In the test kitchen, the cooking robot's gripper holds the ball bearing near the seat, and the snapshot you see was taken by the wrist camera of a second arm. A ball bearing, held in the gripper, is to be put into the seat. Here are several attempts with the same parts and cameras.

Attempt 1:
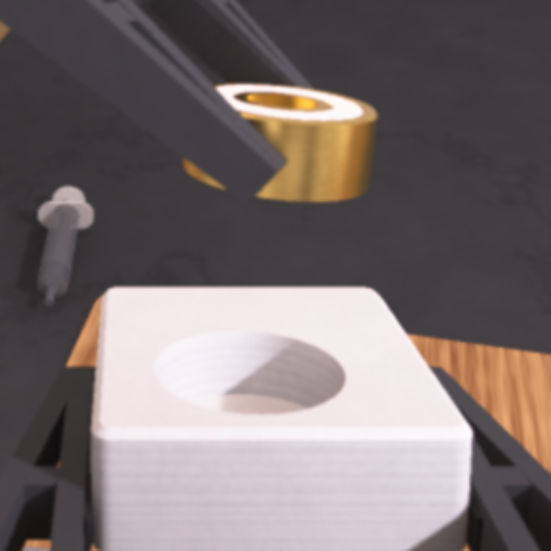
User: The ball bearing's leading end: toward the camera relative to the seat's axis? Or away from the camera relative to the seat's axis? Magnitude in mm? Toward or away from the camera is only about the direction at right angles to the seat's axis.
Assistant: 3.4 mm away
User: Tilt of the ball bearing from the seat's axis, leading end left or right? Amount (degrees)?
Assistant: 5 deg left
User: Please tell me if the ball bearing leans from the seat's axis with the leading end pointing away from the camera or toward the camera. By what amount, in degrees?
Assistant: 1 deg away
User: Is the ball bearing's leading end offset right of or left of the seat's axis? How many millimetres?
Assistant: 3.0 mm right
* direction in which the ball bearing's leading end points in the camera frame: [-0.08, 0.98, 0.17]

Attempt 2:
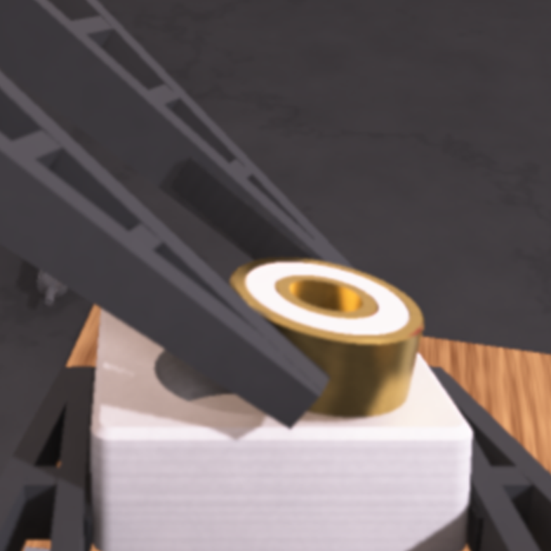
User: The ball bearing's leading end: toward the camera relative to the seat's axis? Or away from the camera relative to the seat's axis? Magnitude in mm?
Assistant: 2.9 mm toward
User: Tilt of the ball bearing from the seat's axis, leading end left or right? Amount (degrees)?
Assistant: 8 deg left
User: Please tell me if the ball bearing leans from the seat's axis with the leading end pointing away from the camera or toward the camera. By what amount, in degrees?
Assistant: 2 deg away
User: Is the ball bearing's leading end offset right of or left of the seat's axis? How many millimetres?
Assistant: 8.5 mm right
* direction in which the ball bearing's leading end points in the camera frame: [-0.14, 0.97, 0.19]

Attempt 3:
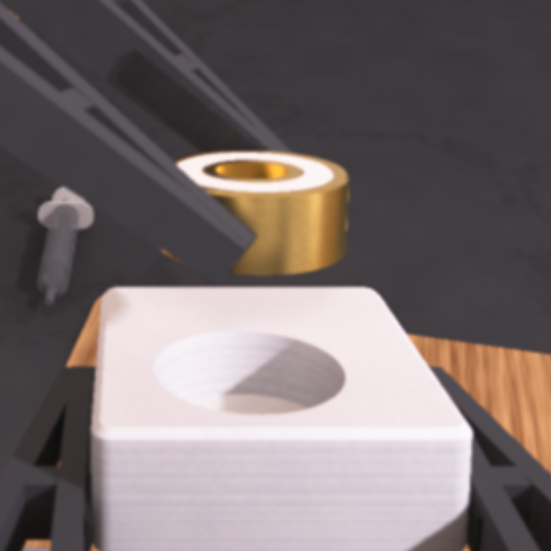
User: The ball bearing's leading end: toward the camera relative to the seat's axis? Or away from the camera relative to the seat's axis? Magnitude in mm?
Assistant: 0.0 mm
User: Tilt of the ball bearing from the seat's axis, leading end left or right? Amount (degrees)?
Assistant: 0 deg
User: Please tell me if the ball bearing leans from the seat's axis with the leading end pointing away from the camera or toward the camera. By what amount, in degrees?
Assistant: 0 deg
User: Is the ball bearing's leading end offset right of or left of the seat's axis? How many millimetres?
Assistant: 0.0 mm
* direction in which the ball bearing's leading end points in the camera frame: [0.00, 0.99, 0.14]

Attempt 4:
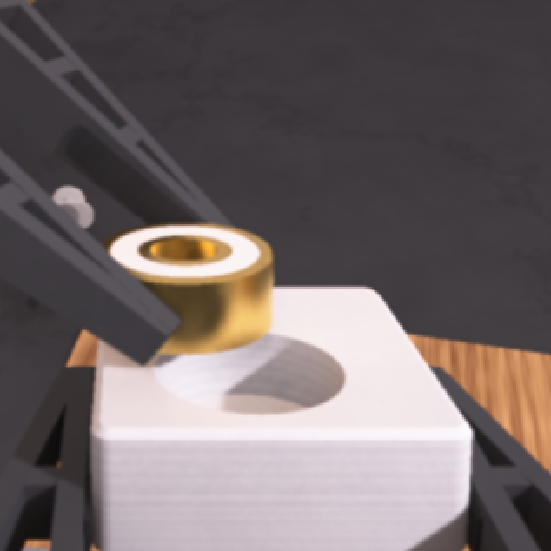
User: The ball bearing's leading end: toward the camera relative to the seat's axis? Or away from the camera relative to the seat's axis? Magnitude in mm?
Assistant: 6.5 mm away
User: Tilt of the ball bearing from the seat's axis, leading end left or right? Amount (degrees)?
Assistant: 0 deg
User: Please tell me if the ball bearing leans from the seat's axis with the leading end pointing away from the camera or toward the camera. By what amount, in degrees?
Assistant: 1 deg away
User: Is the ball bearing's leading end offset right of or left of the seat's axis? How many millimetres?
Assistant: 9.1 mm left
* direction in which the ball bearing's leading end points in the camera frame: [0.01, 0.99, 0.16]

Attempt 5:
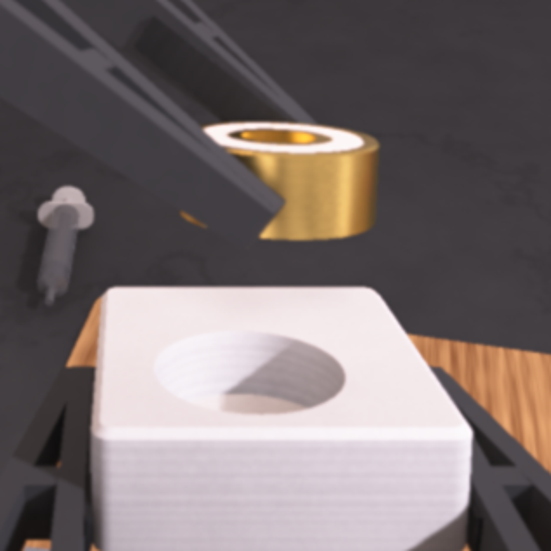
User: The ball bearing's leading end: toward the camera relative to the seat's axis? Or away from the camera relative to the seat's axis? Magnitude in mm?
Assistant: 4.0 mm toward
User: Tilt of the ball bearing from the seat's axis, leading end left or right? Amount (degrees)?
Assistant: 1 deg left
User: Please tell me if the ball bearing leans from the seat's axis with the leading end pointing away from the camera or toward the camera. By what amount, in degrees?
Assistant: 2 deg toward
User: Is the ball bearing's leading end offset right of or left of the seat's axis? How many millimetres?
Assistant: 3.2 mm right
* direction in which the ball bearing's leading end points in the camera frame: [-0.02, 0.99, 0.10]

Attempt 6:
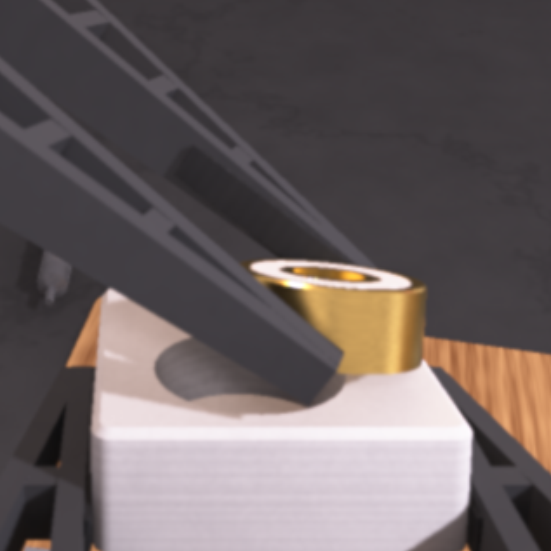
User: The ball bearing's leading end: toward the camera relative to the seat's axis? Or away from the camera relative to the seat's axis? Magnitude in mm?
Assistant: 1.3 mm toward
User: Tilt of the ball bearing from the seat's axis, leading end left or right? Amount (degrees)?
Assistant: 3 deg left
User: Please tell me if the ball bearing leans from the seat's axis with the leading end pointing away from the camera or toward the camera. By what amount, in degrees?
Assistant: 11 deg toward
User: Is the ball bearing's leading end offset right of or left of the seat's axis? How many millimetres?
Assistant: 10.0 mm right
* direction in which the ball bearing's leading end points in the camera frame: [-0.08, 1.00, -0.05]

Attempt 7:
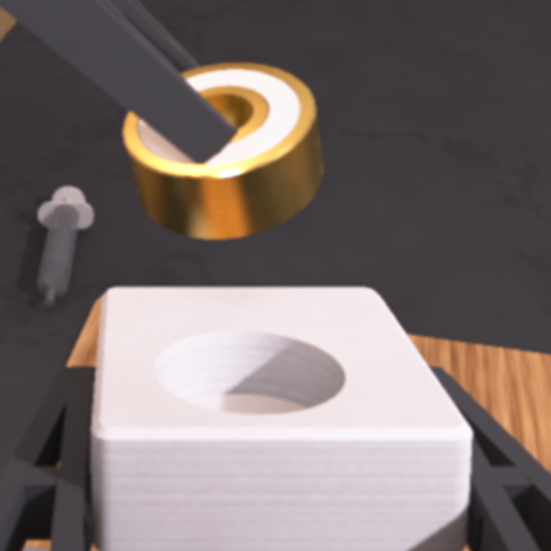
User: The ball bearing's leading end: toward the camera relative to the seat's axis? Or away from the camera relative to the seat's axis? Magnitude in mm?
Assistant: 0.9 mm away
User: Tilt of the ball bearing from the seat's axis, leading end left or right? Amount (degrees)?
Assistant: 9 deg right
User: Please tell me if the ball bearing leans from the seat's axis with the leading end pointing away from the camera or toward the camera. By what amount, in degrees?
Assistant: 25 deg away
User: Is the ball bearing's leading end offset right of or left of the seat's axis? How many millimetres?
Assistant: 3.2 mm left
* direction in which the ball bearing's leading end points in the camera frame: [0.20, 0.84, 0.51]

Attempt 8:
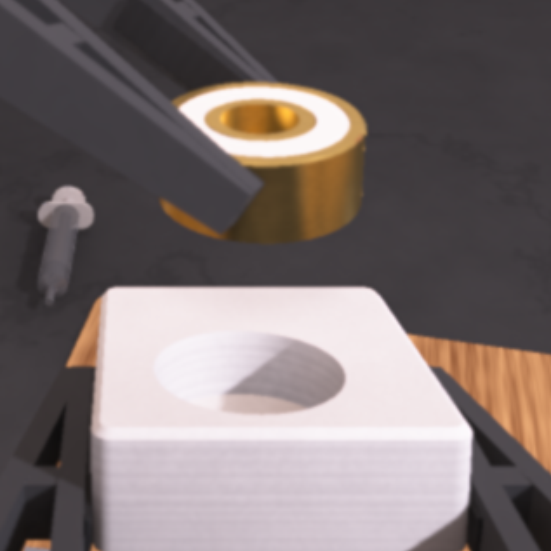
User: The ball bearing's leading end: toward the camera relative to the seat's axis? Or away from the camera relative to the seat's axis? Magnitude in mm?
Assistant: 8.3 mm toward
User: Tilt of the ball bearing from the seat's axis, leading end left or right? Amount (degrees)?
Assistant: 0 deg
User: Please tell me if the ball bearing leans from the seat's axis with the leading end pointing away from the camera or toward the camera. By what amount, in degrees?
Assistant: 12 deg away
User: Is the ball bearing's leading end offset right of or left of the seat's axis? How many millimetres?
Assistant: 0.9 mm right
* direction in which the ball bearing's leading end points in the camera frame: [0.03, 0.94, 0.34]
